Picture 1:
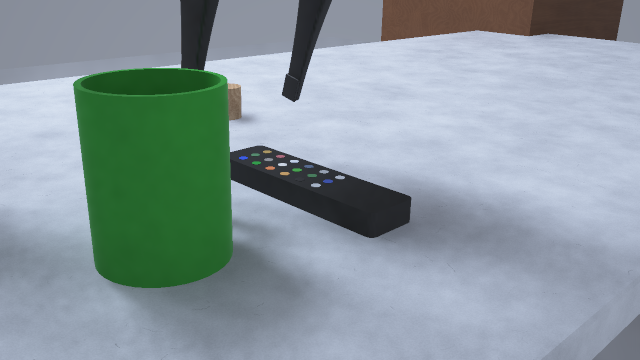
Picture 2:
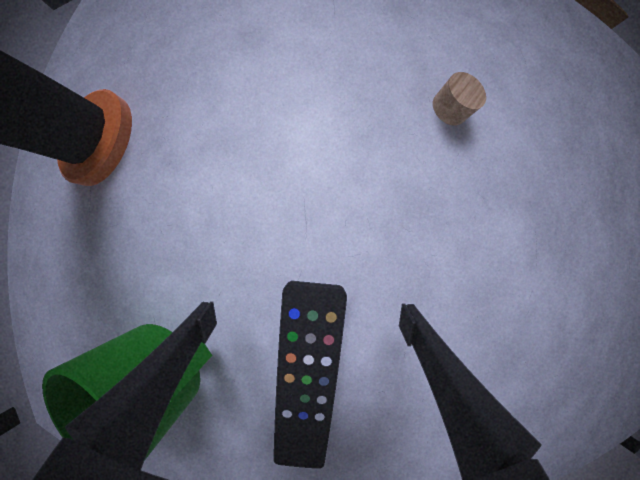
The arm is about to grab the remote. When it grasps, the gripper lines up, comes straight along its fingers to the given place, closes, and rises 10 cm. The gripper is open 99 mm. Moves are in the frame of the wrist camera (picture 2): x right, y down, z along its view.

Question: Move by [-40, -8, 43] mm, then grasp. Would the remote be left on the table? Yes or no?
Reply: Yes

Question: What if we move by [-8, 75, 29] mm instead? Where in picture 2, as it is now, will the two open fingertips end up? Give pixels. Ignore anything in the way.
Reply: [229, 399] and [369, 403]

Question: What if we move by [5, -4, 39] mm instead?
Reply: [242, 292] and [391, 293]

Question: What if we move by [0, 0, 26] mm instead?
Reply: [230, 302] and [388, 303]

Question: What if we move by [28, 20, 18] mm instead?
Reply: [272, 339] and [432, 335]

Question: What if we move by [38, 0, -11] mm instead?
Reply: [281, 321] and [471, 314]
